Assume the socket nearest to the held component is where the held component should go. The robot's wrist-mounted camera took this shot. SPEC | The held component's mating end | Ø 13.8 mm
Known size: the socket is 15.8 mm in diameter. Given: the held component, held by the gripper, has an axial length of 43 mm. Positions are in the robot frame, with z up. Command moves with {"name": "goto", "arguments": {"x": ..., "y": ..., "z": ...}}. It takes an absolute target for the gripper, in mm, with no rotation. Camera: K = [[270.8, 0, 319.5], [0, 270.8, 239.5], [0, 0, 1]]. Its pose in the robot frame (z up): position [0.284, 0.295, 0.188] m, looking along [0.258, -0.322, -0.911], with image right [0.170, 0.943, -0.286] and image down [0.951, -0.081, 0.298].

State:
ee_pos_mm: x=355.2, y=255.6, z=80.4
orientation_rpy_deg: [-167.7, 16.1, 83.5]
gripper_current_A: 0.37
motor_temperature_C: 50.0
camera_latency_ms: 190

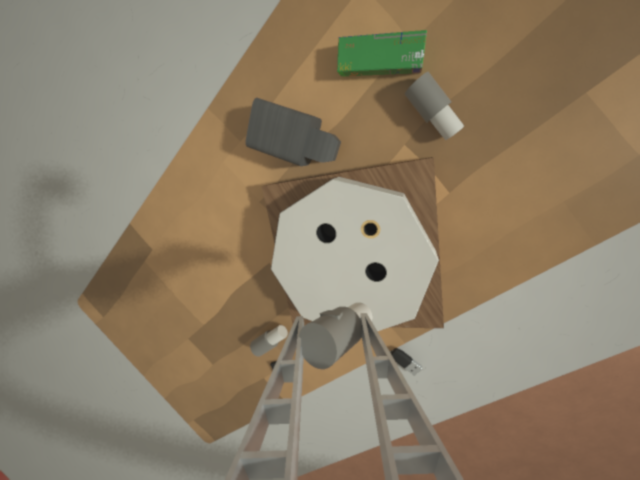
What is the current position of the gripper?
x=355.2, y=255.6, z=80.4
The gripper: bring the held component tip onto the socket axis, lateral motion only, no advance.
{"name": "goto", "arguments": {"x": 358.5, "y": 257.1, "z": 80.4}}
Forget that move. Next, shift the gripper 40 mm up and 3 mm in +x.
{"name": "goto", "arguments": {"x": 358.2, "y": 255.6, "z": 120.4}}
